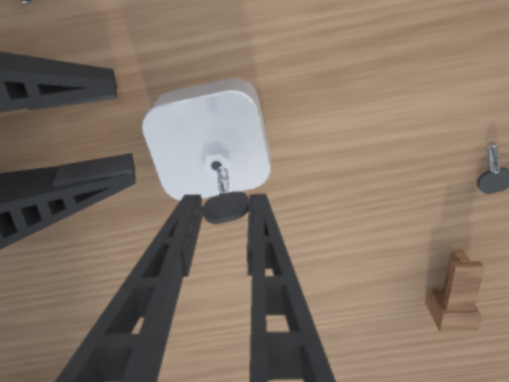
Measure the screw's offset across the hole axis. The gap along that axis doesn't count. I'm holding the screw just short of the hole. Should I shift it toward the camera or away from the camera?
I should shift it away from the camera.
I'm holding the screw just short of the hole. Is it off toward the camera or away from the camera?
It's off toward the camera.
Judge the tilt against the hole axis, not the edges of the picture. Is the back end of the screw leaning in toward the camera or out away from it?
away
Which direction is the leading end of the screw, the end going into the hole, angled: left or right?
left
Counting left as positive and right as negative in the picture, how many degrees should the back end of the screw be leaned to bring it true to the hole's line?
11°
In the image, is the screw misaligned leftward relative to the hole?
No
